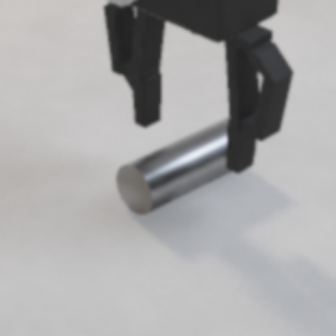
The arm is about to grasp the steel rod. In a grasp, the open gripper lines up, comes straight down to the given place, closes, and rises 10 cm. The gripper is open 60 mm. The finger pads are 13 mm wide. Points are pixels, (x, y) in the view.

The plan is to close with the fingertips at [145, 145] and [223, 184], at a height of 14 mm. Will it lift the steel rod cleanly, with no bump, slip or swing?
Yes
